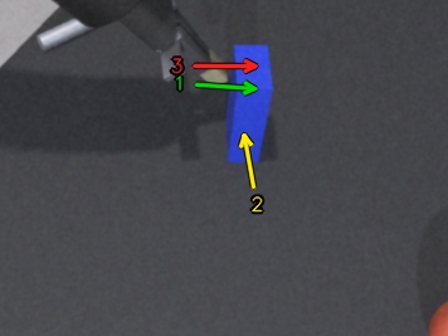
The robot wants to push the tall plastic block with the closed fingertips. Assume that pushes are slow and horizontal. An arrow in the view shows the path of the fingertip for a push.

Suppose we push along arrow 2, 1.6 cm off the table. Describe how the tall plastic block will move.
It slides along with almost no turn.
